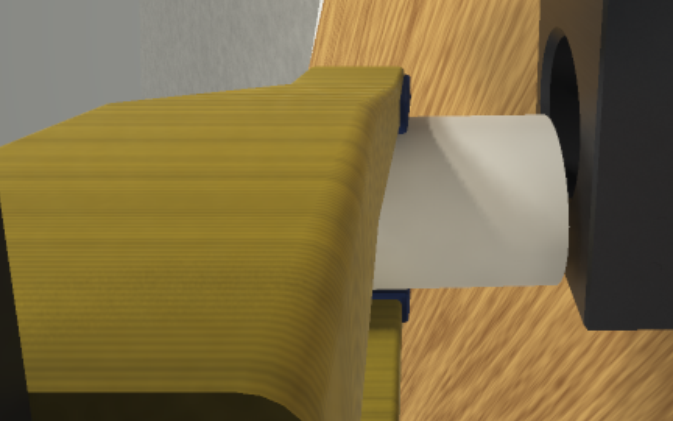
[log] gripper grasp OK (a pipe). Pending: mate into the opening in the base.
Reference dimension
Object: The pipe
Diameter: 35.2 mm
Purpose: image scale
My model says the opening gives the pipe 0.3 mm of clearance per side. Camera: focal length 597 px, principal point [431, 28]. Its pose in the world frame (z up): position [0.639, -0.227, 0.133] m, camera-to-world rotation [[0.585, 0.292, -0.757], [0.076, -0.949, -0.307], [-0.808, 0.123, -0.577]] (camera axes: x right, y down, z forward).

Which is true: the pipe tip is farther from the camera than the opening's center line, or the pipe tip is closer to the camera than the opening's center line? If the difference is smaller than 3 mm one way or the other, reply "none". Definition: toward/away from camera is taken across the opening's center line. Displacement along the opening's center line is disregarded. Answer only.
none
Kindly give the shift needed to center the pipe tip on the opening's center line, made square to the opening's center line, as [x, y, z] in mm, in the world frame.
[-8.0, 14.8, -4.3]
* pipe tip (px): [547, 196]
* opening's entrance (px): [557, 115]
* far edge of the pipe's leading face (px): [531, 192]
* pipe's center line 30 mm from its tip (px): [408, 199]
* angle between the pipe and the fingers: 88°
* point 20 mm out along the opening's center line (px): [467, 116]
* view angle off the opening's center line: 78°
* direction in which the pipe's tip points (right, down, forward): [1.00, -0.01, 0.03]
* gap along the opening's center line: 0.3 cm
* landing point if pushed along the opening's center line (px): [561, 196]
